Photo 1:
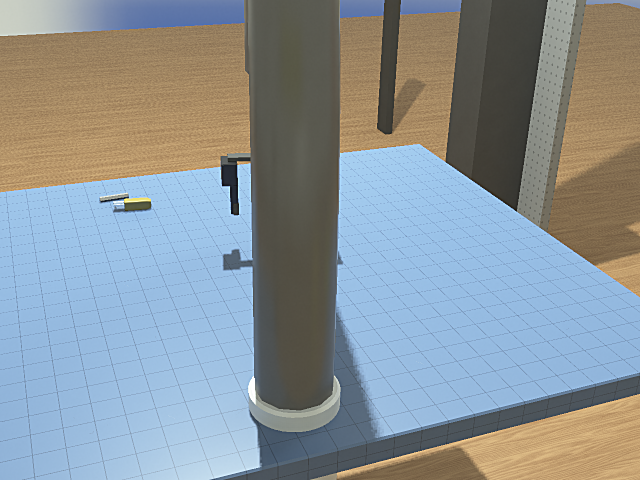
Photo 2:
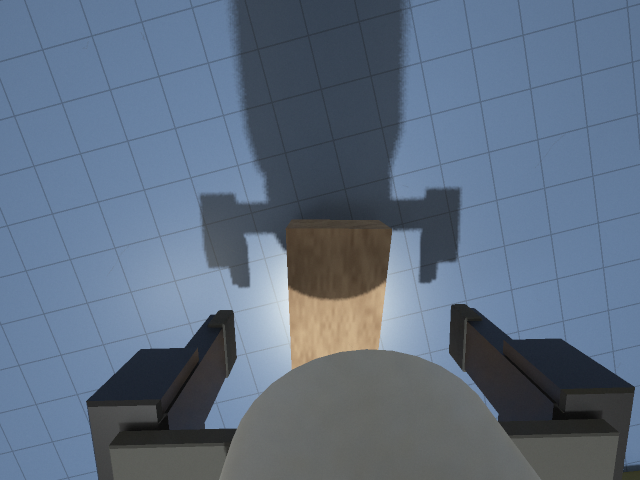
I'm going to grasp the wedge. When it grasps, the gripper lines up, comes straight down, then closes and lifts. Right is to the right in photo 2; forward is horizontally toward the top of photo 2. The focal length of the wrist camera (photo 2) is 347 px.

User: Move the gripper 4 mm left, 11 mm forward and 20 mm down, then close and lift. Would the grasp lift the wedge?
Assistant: No
